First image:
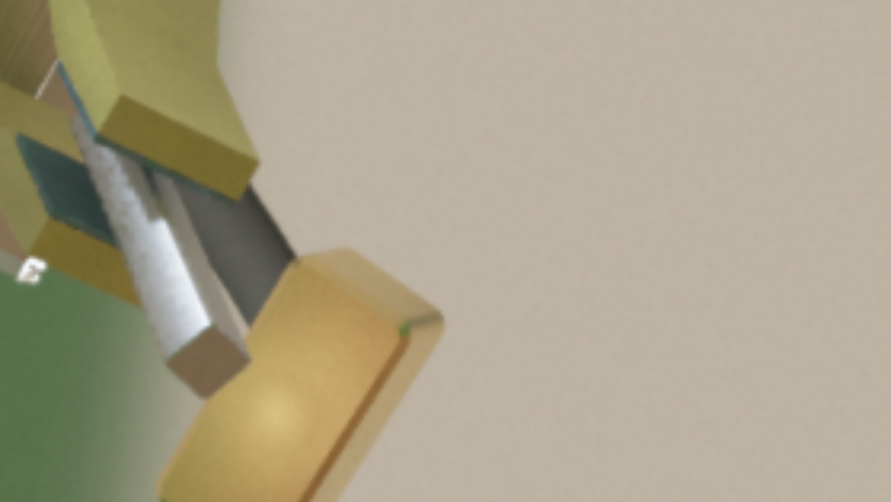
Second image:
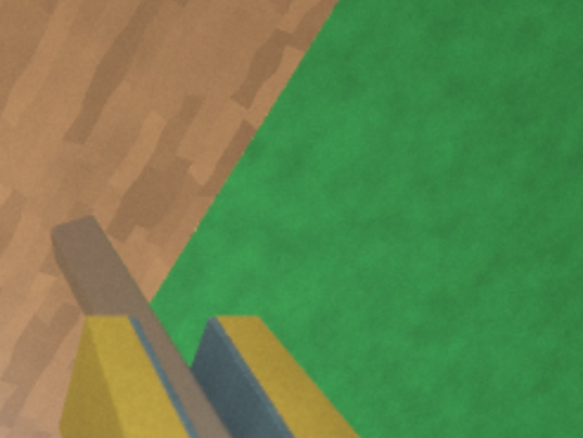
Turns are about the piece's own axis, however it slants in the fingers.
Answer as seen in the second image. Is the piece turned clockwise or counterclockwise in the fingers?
counterclockwise

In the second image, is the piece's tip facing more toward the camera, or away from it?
away

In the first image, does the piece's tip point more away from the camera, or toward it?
toward
